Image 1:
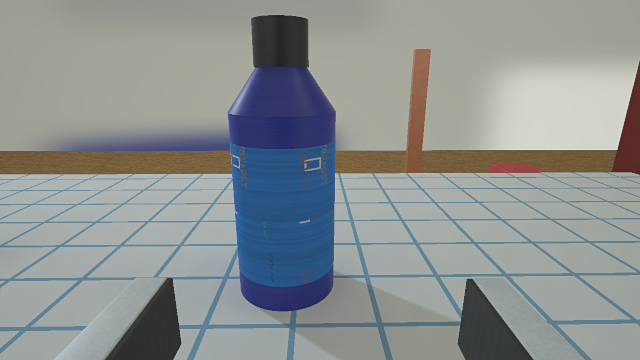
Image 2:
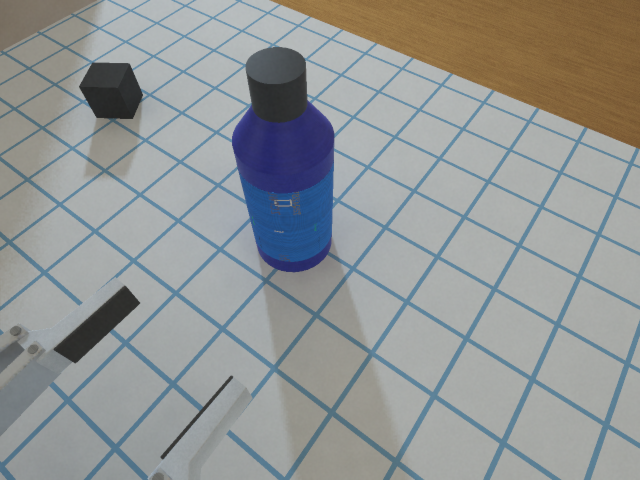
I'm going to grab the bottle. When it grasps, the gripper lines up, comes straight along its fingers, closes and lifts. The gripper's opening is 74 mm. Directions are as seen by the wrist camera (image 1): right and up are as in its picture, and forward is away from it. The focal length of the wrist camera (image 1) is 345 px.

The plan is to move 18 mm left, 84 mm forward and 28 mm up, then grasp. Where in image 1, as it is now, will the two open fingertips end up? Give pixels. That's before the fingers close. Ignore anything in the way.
[211, 192] and [357, 192]

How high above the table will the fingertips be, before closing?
64 mm

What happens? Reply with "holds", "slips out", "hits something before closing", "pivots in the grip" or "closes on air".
slips out

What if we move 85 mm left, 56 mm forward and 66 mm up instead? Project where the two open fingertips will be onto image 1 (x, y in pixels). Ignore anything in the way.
[31, 103] and [206, 104]

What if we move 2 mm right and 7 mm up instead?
[183, 284] and [467, 285]

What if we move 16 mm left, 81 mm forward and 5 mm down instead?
[211, 259] and [361, 259]

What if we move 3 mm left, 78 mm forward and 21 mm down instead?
[238, 294] and [389, 294]

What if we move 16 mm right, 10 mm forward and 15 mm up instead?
[247, 245] and [501, 245]

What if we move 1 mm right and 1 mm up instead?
[181, 306] and [465, 306]

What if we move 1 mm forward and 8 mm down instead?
[179, 341] and [459, 341]
